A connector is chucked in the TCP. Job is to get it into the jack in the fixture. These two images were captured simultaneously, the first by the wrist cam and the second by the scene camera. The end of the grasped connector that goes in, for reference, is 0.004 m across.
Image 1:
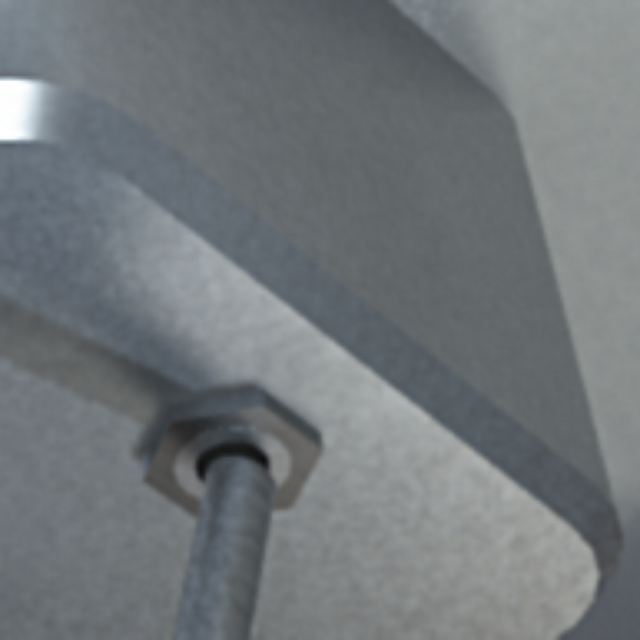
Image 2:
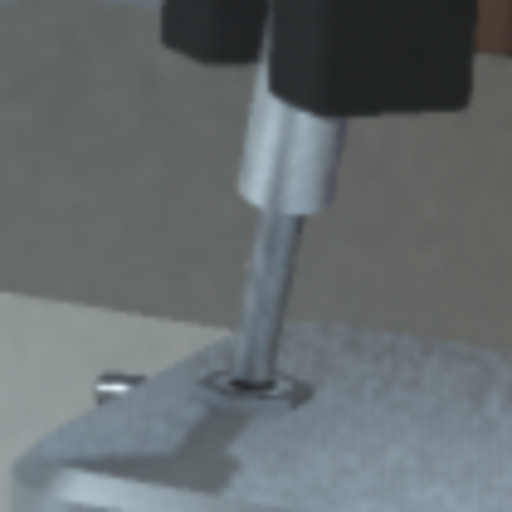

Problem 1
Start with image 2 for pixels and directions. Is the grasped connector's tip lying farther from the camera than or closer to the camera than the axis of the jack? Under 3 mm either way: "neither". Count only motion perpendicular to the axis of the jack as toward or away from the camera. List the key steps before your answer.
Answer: Image 2: leading end at (249, 376), jack at (253, 384)
Image 1: leading end at (243, 472), jack at (232, 465)
Let g be the gap along the axis, d the offset away from image 2's camera, and s the offset to the right in image 2
s ≈ -0.4 mm
In image 2 it looks 0.6 mm out along the axis: 0.96 g + 0.27 d = 0.6
In image 1 it looks 0.6 mm across the axis (right is positive): 0.86 d - 0.52 s = 0.6
Solving: g = 0.5 mm, d = 0.5 mm
Final answer: neither

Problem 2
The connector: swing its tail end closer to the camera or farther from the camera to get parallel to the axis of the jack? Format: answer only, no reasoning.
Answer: farther

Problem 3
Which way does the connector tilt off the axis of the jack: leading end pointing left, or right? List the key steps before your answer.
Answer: Leading end at (249, 376)
20 mm back along its center line: (289, 170)
If it were straight, that would be at (265, 149)
The difference has a component of 25.4 px right
At about 11.87 px/mm, that's 25.4 / 11.87 = 2.1 mm
Its tail end leans asin(2.1 / 20) = 6° that way, so its leading end points left
Final answer: left

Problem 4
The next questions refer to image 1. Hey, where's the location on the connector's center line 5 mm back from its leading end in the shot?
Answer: (227, 553)

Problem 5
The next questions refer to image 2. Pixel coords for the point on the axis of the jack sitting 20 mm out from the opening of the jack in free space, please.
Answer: (269, 156)

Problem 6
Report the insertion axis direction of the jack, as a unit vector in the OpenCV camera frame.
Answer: [-0.05, 0.94, 0.33]

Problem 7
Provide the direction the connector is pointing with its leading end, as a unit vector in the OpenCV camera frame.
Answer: [-0.13, 0.83, 0.54]

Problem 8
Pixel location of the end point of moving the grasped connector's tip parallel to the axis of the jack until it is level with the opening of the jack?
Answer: (249, 382)

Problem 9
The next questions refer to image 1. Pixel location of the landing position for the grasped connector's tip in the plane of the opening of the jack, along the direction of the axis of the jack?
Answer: (242, 463)
